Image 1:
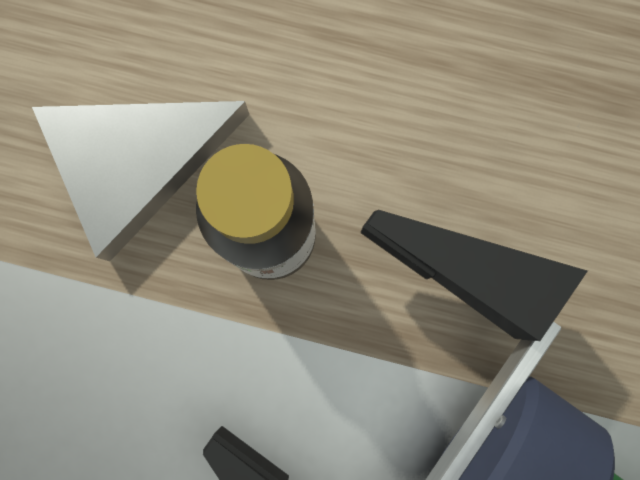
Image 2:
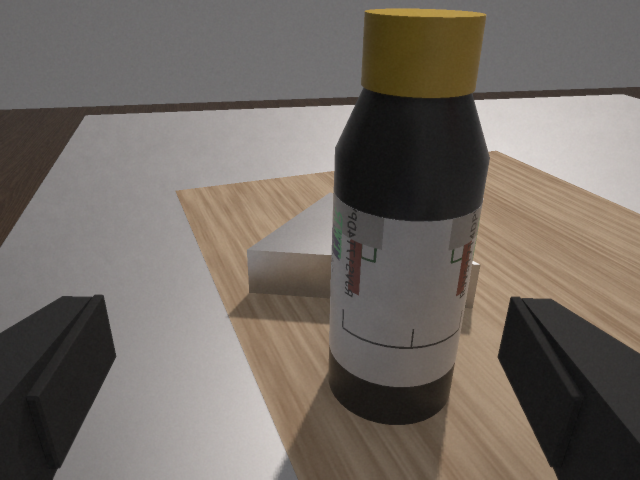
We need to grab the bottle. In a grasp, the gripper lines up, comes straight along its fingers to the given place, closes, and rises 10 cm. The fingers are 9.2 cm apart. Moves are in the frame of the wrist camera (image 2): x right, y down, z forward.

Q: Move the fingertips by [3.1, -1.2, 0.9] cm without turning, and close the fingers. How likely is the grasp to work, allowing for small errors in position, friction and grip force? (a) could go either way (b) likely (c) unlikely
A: c

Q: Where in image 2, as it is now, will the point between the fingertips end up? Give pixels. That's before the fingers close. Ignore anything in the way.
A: [431, 272]

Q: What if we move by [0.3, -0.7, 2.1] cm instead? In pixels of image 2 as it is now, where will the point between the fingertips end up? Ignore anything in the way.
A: [322, 289]

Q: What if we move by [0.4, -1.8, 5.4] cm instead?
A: [323, 247]

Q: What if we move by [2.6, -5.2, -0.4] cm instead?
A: [423, 99]

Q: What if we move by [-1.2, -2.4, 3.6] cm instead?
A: [271, 229]

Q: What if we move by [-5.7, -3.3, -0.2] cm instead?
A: [62, 183]
